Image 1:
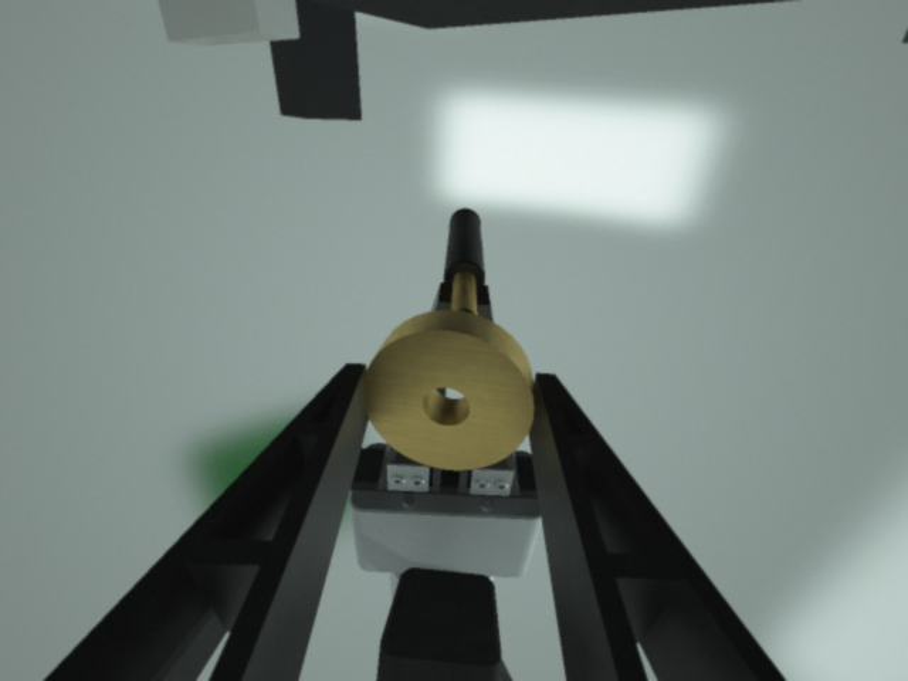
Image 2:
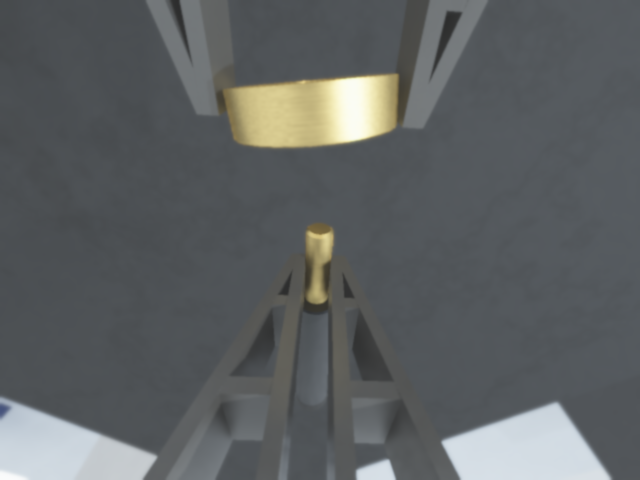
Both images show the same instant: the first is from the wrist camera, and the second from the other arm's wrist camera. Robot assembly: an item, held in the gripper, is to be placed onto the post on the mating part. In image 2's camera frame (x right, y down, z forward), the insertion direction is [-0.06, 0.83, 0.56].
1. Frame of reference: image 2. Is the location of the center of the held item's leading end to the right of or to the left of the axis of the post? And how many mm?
2.2 mm left

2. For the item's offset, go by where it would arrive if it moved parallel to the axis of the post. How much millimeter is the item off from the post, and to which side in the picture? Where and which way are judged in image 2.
2.2 mm to the left

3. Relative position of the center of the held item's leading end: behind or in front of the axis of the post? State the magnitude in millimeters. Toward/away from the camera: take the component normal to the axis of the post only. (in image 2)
0.1 mm in front

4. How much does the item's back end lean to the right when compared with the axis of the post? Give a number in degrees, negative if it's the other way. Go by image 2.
-8

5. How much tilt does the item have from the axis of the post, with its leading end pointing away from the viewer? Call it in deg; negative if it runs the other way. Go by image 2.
-4

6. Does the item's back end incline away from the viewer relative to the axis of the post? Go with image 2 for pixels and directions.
Yes
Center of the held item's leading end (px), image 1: (453, 381)
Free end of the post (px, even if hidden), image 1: (463, 321)
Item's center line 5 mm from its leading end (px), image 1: (450, 393)
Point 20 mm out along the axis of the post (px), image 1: (463, 361)
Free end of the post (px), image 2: (319, 228)
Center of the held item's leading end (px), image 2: (315, 129)
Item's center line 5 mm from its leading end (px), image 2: (313, 106)
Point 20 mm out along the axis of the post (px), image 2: (323, 162)
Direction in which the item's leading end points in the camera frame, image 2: [0.08, 0.86, 0.50]
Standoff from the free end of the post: 28.1 mm
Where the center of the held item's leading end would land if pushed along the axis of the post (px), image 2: (312, 228)
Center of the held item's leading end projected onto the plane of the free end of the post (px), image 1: (456, 321)

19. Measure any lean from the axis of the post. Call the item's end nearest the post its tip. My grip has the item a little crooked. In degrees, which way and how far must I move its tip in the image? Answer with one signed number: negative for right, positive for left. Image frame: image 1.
8°
